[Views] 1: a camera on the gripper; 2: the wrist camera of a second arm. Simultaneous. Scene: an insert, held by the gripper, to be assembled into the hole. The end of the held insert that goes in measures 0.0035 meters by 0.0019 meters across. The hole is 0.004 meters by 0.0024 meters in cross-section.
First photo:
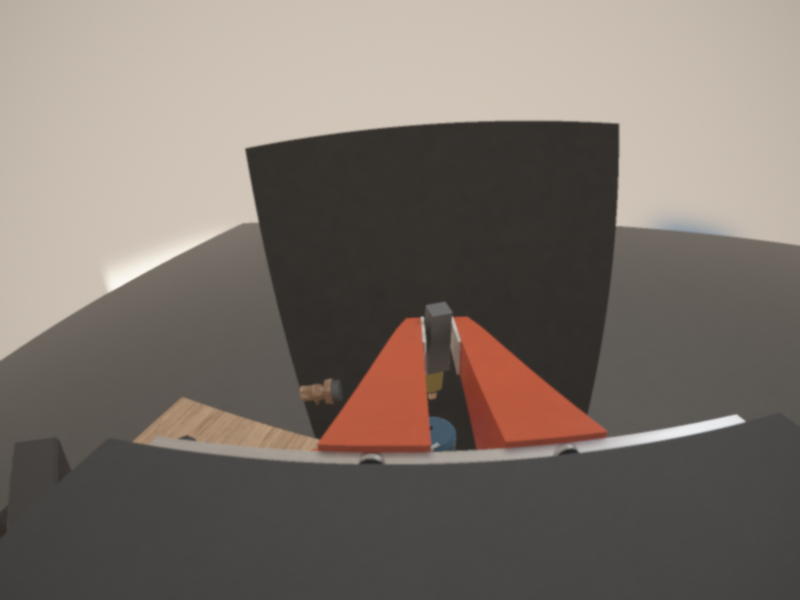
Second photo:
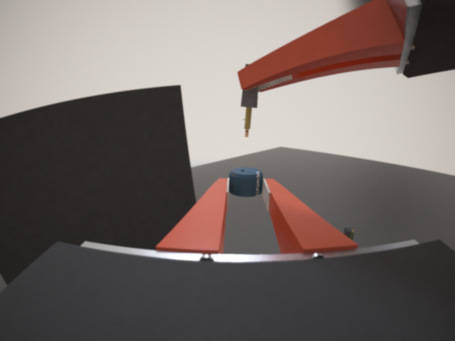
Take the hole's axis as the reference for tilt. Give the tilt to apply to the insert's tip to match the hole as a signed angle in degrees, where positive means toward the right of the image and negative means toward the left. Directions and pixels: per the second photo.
+4.1°
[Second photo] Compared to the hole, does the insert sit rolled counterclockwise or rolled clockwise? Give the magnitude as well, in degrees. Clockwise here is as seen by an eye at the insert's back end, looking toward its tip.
Hard to tell from this view: probably between 47.0° clockwise and 5.0° clockwise. A closer look or another angle would help.
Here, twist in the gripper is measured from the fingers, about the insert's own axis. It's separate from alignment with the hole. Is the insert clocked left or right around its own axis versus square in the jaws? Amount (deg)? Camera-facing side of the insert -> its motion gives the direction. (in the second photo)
Hard to tell from this view: somewhere between 0.0° and 42.0° right. I'd look again from closer, or from another side.
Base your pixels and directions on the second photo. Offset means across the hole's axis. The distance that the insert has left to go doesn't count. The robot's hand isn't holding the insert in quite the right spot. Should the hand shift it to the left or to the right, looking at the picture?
It should shift it to the left.
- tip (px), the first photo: (432, 397)
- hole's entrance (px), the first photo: (429, 428)
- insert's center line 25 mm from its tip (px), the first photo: (435, 359)
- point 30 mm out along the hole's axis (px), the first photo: (429, 388)
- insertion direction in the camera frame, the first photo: [0.04, 0.86, 0.51]
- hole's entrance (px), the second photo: (242, 170)
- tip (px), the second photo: (246, 136)
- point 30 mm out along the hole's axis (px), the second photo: (243, 130)
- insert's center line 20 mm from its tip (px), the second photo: (248, 109)
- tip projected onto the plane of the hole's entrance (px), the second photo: (245, 170)
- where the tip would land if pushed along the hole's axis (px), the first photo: (431, 431)
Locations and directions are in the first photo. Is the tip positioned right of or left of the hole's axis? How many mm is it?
1.2 mm right
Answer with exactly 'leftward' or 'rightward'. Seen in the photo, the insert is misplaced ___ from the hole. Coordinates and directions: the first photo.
rightward
